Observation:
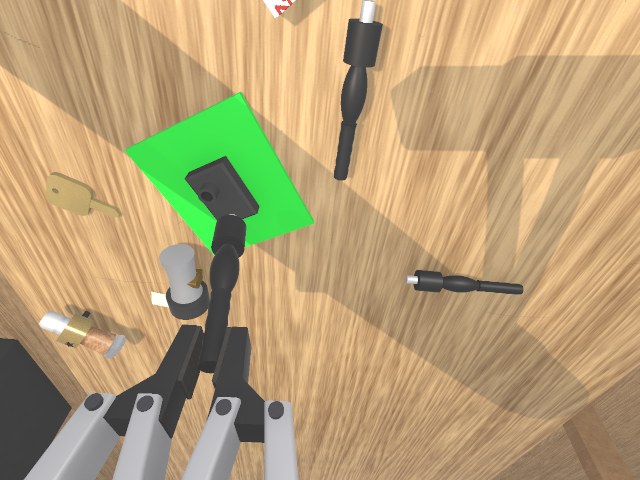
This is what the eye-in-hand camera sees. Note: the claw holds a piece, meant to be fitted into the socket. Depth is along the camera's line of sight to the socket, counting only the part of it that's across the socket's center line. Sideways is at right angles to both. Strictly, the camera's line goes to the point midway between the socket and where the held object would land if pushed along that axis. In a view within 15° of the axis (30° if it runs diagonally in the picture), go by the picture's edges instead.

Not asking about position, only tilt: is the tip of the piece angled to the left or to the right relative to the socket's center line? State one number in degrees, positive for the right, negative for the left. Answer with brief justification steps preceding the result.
Tip at [232, 218]
50 mm back along its center line: [222, 287]
If it were straight, that would be at [205, 288]
The difference has a component of 14.9 px to the right
At about 2.42 px/mm, that's 14.9 / 2.42 = 6.2 mm
Its back end leans asin(6.2 / 50) = 7° that way, so its tip points to the left
So: -7
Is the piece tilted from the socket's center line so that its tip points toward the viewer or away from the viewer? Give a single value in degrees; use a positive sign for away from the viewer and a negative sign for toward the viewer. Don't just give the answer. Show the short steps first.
Tip at [232, 218]
50 mm back along its center line: [222, 287]
If it were straight, that would be at [205, 288]
The difference has a component of 5.8 px toward the viewer
At about 1.57 px/mm, that's 5.8 / 1.57 = 3.7 mm
Its back end leans asin(3.7 / 50) = 4° that way, so its tip points away from the viewer
So: 4
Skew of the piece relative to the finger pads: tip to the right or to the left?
left
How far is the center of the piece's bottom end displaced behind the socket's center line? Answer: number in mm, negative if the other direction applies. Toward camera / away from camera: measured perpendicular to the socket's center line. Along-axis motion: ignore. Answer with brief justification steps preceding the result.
Tip at [232, 218], socket at [206, 196]
Gap along the axis ≈ 21.1 mm
Pushed straight in, it lands at [240, 196]
Its miss has a component of 14.2 px toward the viewer
Scale that way ≈ 1.38 px/mm
Offset = 14.2 / 1.38 = 10.3 mm
So: -10.3
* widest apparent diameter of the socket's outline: 12 px
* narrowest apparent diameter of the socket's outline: 9 px
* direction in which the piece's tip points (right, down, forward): [-0.11, -0.63, 0.77]
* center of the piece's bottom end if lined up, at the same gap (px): [195, 218]
